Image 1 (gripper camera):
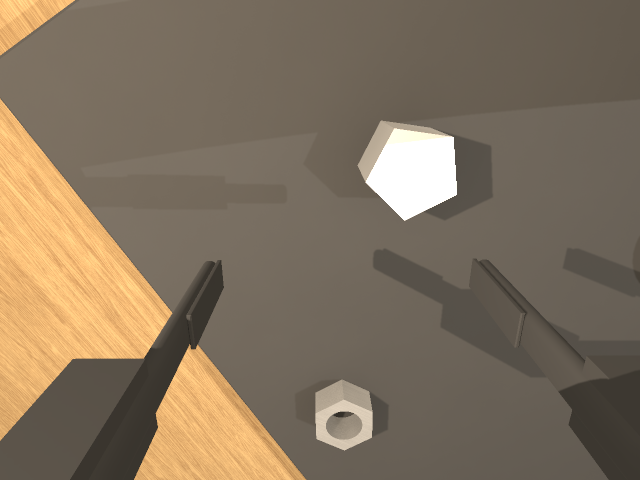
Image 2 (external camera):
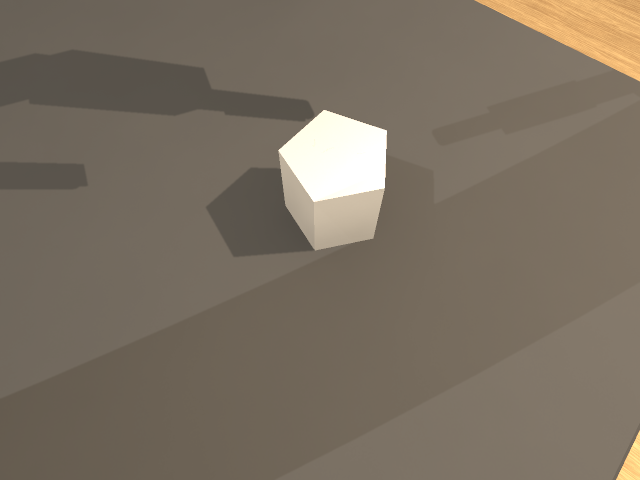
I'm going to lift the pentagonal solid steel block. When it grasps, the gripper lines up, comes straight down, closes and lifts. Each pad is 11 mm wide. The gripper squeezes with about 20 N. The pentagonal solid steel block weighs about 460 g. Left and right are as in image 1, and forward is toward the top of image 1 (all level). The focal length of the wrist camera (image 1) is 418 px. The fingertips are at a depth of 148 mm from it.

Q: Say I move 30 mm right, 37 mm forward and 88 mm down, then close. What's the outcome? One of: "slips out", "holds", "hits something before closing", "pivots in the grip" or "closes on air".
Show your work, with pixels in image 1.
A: Open fingertips: (310, 137) and (479, 137)
Their height above the table: 20 mm
Way in: clear.
The fingers overlap it by 24 mm from their tips.
Width at the pads: 34 mm
Once gripped, the pads press on it about 20° from head-on.
Weight: about 460 g
Center of mass: (405, 165), 15 mm horizontally from the middle of where it's gripped
The pads can hold that.
Answer: holds
